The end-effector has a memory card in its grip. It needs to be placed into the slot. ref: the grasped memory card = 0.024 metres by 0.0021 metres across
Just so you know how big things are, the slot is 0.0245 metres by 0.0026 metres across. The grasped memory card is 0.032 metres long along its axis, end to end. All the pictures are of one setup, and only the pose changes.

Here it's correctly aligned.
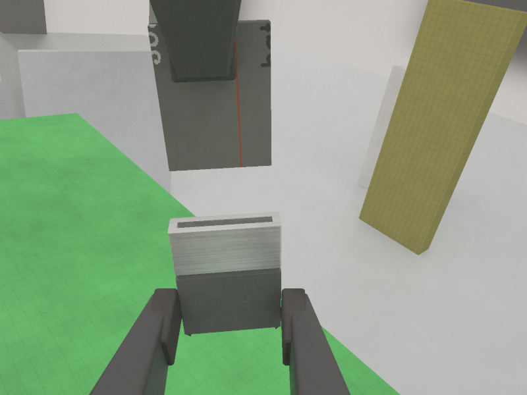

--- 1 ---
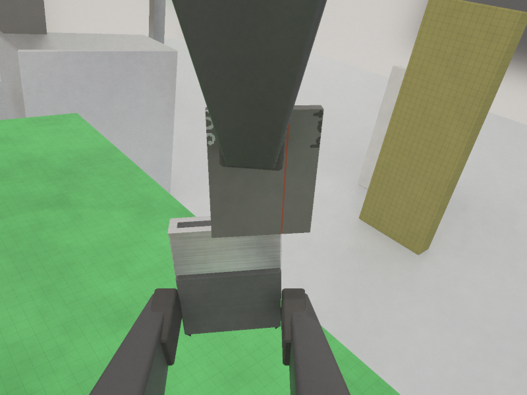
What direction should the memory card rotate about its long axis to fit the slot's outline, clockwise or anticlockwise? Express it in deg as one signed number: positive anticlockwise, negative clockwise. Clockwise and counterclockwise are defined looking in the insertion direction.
-2
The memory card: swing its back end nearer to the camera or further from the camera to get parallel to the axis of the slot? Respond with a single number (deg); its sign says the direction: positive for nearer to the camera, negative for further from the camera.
-2
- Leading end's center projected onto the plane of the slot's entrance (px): (261, 235)
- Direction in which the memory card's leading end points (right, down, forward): [-0.03, 0.84, 0.54]

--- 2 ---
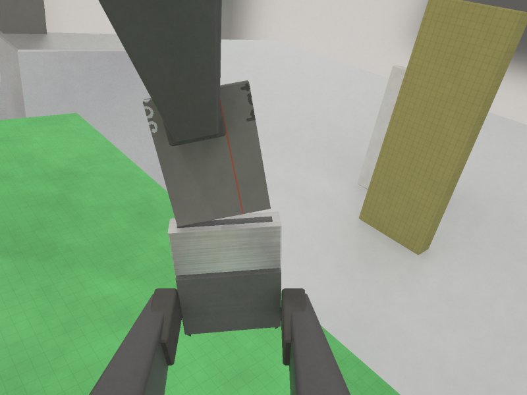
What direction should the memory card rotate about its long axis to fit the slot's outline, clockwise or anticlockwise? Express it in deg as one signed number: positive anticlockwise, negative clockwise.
-1
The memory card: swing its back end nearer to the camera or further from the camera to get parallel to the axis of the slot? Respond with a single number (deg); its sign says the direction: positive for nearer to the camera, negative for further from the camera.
+8
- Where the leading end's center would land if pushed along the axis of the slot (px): (224, 222)
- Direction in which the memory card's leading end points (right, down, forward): [0.16, 0.90, 0.40]

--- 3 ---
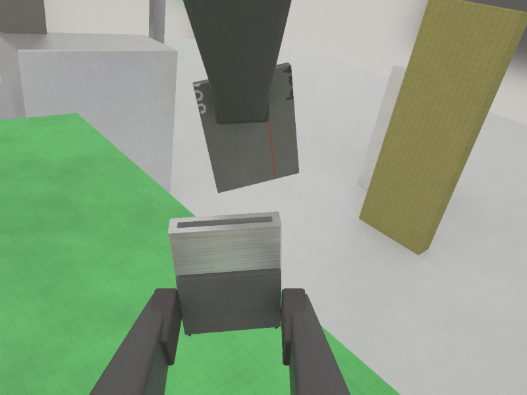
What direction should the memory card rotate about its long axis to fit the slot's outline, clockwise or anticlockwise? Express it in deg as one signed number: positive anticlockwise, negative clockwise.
-9
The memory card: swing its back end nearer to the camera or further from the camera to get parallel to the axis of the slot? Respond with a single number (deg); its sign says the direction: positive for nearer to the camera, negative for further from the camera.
-6
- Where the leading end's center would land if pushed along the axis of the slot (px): (258, 190)
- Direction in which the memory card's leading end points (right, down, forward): [0.11, 0.79, 0.61]

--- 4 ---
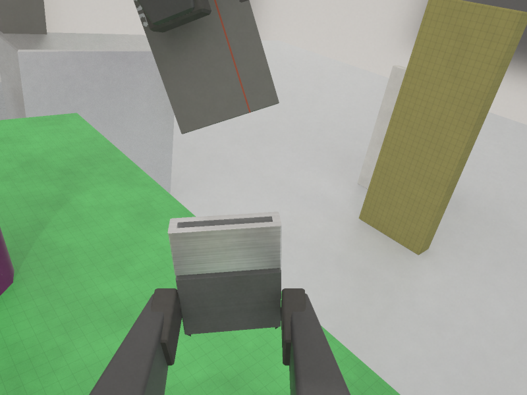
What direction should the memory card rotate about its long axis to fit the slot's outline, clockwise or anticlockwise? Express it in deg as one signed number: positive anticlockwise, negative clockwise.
-1
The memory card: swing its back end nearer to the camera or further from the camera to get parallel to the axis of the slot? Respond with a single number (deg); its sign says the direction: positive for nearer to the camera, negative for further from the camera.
+17
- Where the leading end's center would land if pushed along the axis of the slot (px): (236, 210)
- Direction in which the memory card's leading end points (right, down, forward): [0.30, 0.92, 0.25]

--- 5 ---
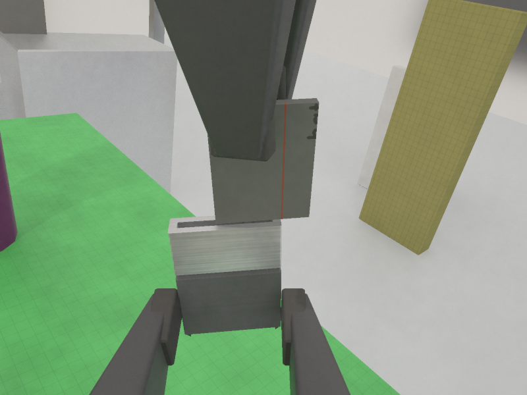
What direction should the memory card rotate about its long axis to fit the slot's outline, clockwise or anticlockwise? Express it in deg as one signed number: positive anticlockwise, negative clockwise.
-1
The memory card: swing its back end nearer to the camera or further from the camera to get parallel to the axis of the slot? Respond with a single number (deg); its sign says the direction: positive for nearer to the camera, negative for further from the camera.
-6
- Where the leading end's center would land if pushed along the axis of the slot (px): (262, 220)
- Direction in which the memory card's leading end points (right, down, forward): [0.00, 0.79, 0.61]

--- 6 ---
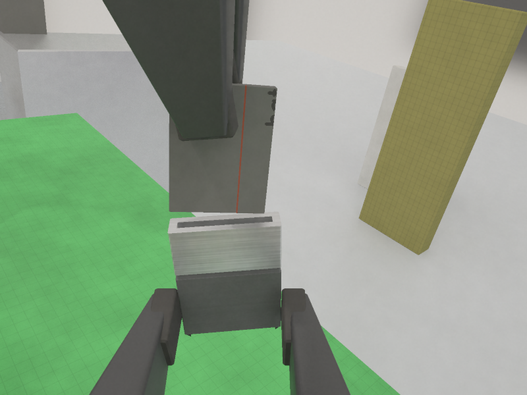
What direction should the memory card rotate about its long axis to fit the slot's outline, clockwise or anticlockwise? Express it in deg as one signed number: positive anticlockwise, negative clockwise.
-3
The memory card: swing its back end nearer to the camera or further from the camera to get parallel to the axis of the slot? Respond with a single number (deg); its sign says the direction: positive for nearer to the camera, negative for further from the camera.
+7
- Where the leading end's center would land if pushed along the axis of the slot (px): (218, 220)
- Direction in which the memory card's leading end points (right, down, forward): [-0.09, 0.91, 0.40]
